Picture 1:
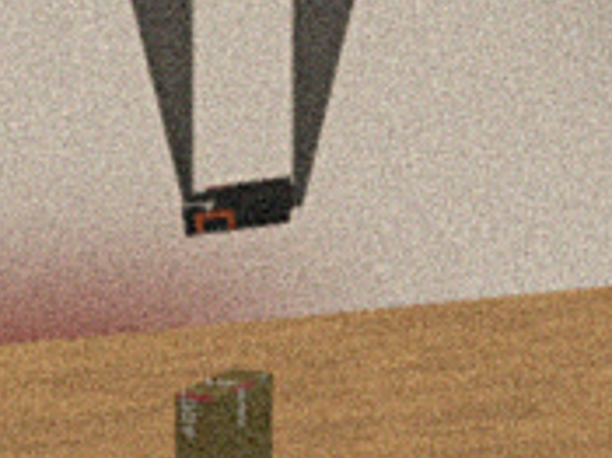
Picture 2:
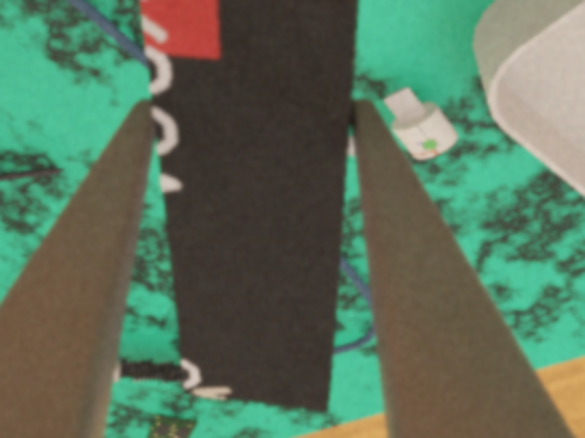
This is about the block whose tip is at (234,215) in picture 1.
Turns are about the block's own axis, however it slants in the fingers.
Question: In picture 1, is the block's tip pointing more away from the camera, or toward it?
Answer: Toward
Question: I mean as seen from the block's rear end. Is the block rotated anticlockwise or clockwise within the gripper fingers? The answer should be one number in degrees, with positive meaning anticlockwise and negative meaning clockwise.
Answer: -8
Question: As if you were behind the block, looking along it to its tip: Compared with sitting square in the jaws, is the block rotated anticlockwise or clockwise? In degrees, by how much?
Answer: Clockwise, 8°
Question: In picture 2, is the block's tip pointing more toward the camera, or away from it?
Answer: Away
